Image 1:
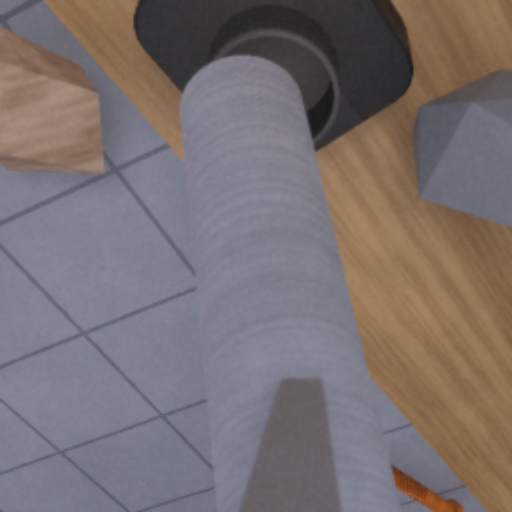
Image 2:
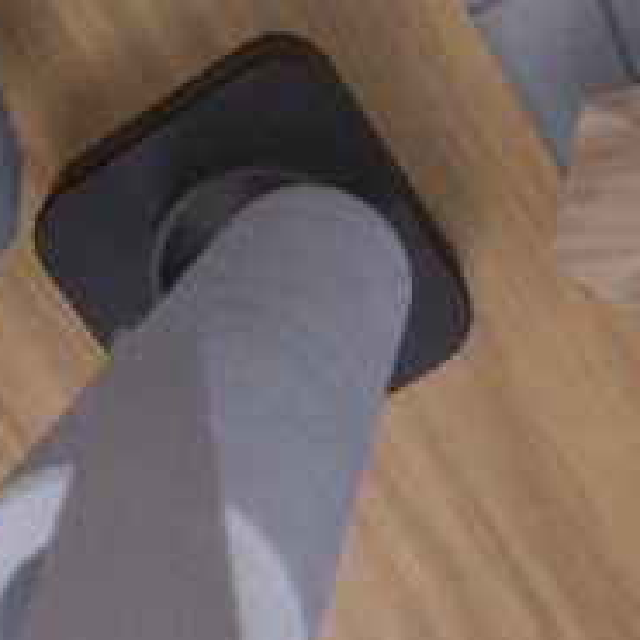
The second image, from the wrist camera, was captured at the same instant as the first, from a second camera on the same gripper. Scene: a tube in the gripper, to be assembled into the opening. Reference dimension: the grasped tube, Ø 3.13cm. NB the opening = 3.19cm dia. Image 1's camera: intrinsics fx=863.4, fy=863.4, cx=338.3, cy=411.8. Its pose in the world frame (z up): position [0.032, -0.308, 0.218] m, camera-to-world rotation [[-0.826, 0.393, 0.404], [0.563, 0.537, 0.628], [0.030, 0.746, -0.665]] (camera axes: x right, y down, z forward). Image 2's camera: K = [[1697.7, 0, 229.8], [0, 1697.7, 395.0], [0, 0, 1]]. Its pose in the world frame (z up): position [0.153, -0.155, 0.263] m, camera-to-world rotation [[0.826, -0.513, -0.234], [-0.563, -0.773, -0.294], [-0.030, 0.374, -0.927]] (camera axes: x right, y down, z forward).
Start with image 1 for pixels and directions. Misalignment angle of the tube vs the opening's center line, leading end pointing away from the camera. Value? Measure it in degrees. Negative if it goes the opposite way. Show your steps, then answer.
If it were straight, the tube would be seen about 29° from end-on
It's seen about 34° from end-on
Its back end leans 34 - 29 = 5° further from the camera, so its leading end points nearer to the camera
Final answer: -5

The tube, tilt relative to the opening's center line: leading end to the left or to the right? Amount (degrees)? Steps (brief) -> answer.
Leading end at (242, 112)
50 mm back along its center line: (264, 246)
If it were straight, that would be at (231, 232)
The difference has a component of 33.8 px to the right
At about 4.64 px/mm, that's 33.8 / 4.64 = 7.3 mm
Its back end leans asin(7.3 / 50) = 8° that way, so its leading end points to the left
Final answer: 8 degrees left

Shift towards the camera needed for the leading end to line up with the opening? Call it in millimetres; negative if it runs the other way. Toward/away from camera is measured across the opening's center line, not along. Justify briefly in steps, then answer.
Image 1: leading end at (242, 112), opening at (272, 97)
Image 2: leading end at (309, 286), opening at (260, 275)
Let g be the gap along the axis, d the offset away from image 1's camera, and s the offset to the right in image 1
s ≈ -7.5 mm
In image 1 it looks 4.2 mm out along the axis: 0.47 g + 0.88 d + 0.03 s = 4.2
In image 2 it looks 1.4 mm out along the axis: 0.31 g - 0.95 d - 0.09 s = 1.4
Solving: g = 6.7 mm, d = 1.4 mm
Final answer: 1.4
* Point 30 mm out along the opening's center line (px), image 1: (270, 161)
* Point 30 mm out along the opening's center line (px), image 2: (257, 341)
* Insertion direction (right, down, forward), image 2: [0.03, -0.37, 0.93]
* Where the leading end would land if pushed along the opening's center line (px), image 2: (308, 273)
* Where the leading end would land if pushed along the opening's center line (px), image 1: (243, 99)

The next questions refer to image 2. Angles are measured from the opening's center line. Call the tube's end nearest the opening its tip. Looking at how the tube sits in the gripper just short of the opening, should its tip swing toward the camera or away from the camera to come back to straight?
Its tip should swing 5° toward the camera.

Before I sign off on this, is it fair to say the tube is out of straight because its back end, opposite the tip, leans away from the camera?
No

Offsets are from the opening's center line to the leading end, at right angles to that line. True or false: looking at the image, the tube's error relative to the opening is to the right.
True

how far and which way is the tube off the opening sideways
7.6 mm right
